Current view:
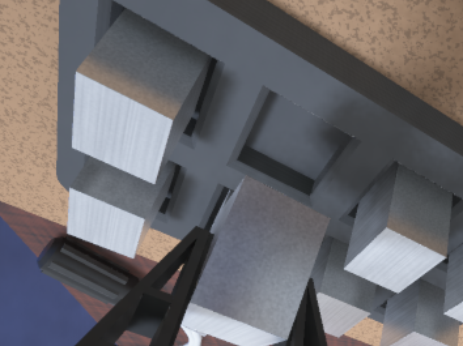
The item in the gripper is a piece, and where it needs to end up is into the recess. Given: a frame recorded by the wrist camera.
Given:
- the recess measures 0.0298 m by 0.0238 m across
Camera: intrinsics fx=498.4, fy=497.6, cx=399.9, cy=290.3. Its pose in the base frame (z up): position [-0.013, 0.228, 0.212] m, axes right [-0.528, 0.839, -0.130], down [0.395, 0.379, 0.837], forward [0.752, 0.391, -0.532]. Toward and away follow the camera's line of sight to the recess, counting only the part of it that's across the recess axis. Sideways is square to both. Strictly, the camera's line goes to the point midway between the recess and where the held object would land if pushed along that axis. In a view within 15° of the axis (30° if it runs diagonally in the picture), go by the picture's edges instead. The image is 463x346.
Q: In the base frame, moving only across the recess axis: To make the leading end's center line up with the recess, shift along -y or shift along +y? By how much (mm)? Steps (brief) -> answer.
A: Move right ≈ -0.7 mm, along [-0.14, 0.99, 0.00]
Move to the far side ≈ 10.1 mm, along [0.99, 0.14, 0.00]
y: -0.7 × 0.99 + 10.1 × 0.14 = 0.7 mm
So: 0.7 mm +y
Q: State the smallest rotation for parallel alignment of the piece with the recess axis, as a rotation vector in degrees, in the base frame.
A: [0, -13, 0]
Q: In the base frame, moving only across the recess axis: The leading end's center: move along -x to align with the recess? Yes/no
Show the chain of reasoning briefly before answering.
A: Move right ≈ -0.7 mm, along [-0.14, 0.99, 0.00]
Move to the far side ≈ 10.1 mm, along [0.99, 0.14, 0.00]
x: -0.7 × -0.14 + 10.1 × 0.99 = 10.1 mm
So: no
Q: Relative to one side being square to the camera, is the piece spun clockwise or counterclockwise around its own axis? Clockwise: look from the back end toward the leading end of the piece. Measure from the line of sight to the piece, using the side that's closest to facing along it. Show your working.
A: Across its leading end, its midline runs from (231, 195) to (308, 234)
Square to the camera, that would run from (229, 198) to (310, 232)
So it's rolled about 9° clockwise
So: clockwise
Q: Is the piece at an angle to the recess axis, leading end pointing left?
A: no
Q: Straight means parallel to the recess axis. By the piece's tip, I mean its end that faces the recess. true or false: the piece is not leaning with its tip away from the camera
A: true
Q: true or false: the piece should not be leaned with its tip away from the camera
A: false
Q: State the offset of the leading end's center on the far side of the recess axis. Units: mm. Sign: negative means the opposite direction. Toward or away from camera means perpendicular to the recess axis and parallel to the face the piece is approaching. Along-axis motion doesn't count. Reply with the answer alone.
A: -10.1
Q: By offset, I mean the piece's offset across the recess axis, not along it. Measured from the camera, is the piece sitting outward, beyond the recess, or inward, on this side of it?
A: Inward
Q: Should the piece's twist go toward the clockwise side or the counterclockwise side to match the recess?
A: counterclockwise
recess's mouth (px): (290, 153)
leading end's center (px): (271, 215)
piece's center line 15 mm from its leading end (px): (248, 272)
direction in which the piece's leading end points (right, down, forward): [0.25, -0.90, 0.35]
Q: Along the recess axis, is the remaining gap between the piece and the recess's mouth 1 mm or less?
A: no
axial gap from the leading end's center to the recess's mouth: 30.2 mm
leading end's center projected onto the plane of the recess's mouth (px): (301, 129)
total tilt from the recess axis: 13 degrees
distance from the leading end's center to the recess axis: 10.1 mm
